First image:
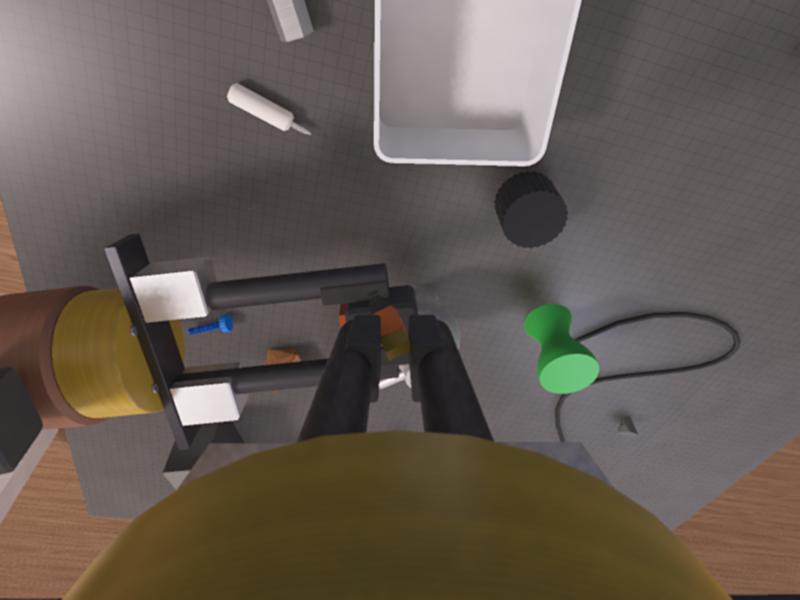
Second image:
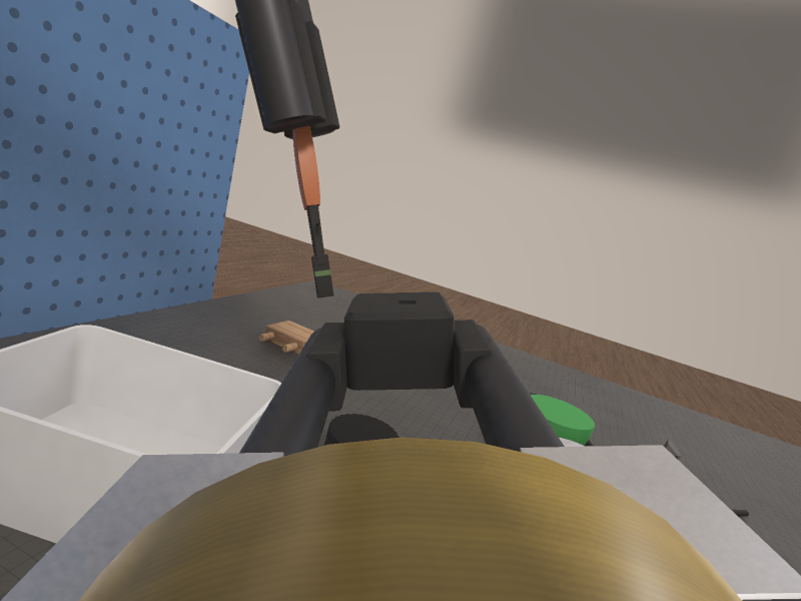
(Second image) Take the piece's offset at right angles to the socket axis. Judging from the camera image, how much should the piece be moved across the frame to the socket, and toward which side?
28 mm toward the right
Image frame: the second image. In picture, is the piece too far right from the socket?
No
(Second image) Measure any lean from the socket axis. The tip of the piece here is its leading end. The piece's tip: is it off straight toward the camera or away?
Toward, by 9°.
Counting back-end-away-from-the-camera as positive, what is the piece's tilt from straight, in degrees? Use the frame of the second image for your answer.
9 degrees
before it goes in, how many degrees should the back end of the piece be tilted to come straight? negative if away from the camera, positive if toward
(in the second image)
+9°
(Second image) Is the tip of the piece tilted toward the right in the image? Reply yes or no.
yes
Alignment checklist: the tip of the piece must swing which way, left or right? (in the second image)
left
